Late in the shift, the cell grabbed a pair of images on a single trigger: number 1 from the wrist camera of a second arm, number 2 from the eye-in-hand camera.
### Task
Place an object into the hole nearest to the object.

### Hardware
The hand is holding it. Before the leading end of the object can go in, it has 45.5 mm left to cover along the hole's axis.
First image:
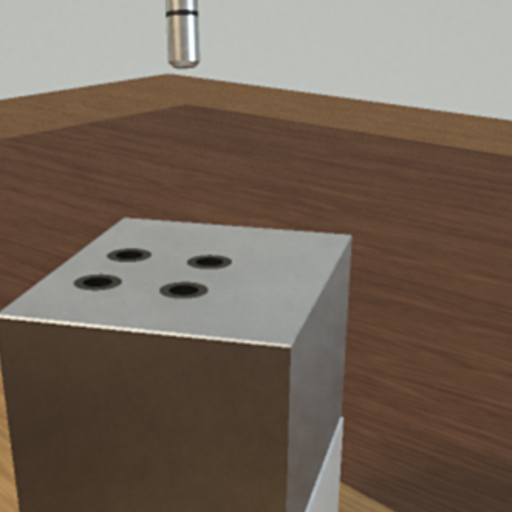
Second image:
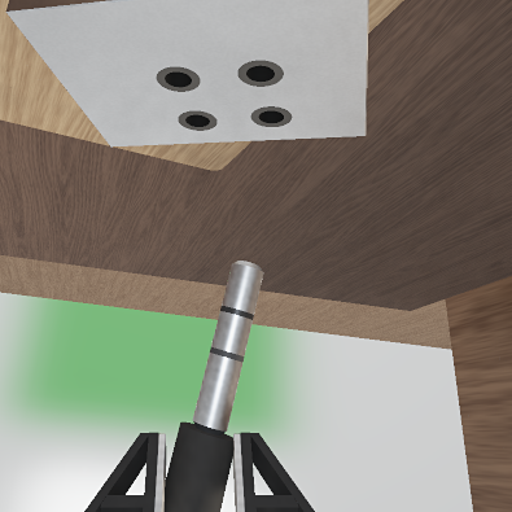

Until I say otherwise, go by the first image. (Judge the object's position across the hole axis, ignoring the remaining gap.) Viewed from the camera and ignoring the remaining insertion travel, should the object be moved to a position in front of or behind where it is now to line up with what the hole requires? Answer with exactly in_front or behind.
in_front

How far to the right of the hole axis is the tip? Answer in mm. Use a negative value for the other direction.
+1.3

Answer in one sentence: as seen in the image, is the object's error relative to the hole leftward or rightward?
Its error is rightward.

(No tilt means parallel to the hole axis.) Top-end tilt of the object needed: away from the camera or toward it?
The top end needs tilting 14° toward the camera.

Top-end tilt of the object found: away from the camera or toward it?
The top end is tilted 14° away from the camera.
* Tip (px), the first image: (184, 67)
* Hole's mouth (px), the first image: (183, 290)
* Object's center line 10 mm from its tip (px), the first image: (182, 12)
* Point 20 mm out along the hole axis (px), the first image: (181, 198)
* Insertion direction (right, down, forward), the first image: [0.00, 0.88, 0.48]
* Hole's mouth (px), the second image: (260, 73)
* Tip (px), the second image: (248, 263)
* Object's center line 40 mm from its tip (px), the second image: (192, 495)
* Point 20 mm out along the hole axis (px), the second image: (258, 149)
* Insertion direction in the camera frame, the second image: [0.08, -0.87, 0.49]
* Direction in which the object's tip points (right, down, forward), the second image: [0.27, -0.90, 0.35]
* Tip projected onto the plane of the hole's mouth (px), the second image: (255, 71)
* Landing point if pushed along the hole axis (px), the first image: (189, 289)
